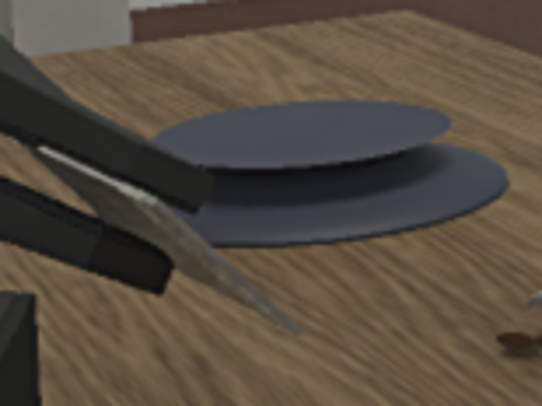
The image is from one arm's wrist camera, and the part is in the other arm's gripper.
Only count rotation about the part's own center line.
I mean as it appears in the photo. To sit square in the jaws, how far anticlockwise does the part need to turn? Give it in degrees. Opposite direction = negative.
17

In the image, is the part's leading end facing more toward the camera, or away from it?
toward

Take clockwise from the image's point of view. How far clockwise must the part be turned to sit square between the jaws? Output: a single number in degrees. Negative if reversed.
-17

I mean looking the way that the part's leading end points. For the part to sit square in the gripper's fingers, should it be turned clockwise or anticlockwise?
clockwise
